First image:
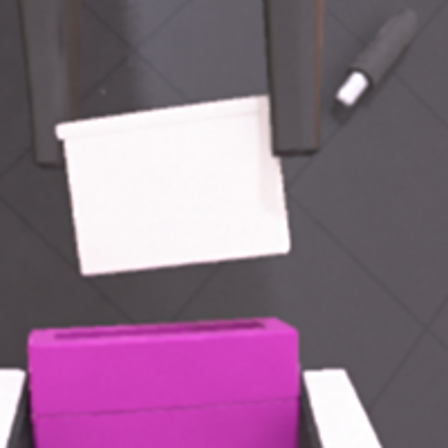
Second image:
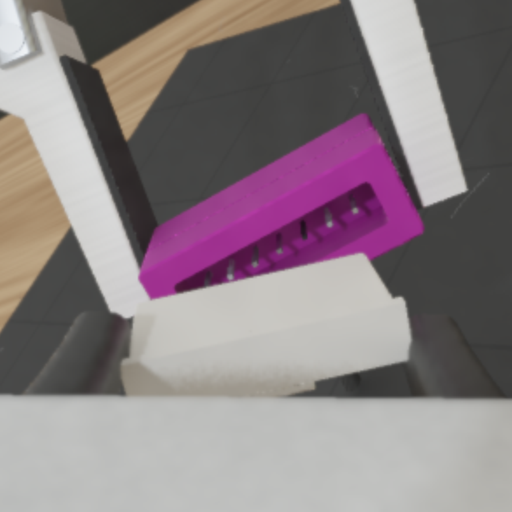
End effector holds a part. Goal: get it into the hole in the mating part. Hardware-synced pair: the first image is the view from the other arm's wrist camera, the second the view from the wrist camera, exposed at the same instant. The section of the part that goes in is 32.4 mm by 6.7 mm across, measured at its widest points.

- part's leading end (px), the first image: (186, 261)
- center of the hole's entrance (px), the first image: (160, 330)
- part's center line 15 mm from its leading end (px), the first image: (173, 166)
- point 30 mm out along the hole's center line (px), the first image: (152, 137)
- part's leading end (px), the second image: (254, 300)
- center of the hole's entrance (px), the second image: (279, 254)
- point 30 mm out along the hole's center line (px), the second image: (281, 333)
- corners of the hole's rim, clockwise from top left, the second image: (171, 286), (368, 179), (390, 222), (196, 324)
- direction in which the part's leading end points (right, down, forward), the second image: [-0.08, -0.37, 0.92]
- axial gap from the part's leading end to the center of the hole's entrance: 11 mm
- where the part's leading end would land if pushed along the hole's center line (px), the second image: (255, 274)
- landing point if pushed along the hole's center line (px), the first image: (188, 328)

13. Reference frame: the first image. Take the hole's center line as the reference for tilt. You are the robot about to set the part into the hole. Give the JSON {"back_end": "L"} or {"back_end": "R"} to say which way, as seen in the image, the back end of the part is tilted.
{"back_end": "L"}

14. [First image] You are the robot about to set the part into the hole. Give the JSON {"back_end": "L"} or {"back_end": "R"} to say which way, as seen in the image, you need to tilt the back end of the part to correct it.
{"back_end": "R"}

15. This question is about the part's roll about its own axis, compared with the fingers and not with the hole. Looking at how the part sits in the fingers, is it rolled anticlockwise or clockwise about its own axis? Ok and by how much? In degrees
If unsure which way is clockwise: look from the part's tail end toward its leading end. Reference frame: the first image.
12° anticlockwise

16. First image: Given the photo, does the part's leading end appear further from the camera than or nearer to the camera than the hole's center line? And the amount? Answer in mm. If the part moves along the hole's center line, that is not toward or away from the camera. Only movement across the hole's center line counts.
2 mm further

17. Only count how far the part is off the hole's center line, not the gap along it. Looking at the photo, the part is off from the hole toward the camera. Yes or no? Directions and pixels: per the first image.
No

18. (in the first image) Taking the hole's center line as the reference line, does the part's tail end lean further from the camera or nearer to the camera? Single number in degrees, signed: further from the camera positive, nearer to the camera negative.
-1

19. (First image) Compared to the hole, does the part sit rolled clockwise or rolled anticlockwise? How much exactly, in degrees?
18° clockwise

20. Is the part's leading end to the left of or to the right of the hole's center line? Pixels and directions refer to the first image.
right
